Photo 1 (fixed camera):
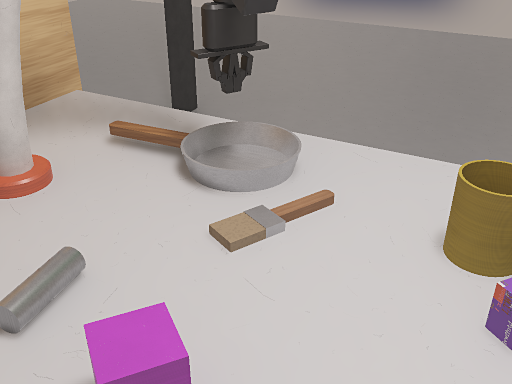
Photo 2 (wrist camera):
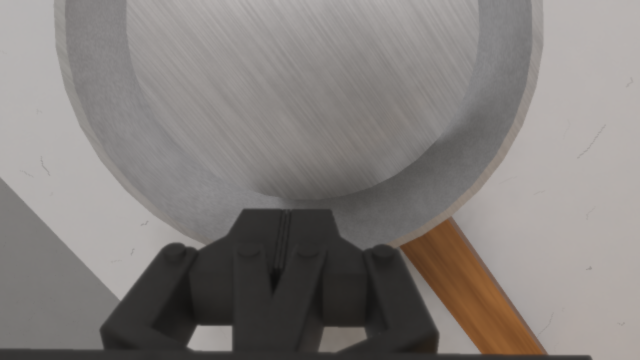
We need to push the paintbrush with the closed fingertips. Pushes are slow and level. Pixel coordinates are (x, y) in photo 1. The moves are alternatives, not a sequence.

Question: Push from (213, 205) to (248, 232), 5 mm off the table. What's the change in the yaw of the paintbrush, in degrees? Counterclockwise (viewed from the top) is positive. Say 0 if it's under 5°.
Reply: 24

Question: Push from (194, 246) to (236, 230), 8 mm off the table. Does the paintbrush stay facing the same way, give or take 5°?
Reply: Yes

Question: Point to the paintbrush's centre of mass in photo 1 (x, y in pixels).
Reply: (269, 219)

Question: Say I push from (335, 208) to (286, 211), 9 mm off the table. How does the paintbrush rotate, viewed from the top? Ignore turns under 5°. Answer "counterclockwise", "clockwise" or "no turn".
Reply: counterclockwise

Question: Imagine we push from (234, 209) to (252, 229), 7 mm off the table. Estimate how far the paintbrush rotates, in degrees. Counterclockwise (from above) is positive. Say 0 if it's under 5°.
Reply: 24

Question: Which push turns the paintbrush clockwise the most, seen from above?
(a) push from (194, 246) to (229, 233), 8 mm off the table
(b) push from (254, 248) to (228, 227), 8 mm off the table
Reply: (b)
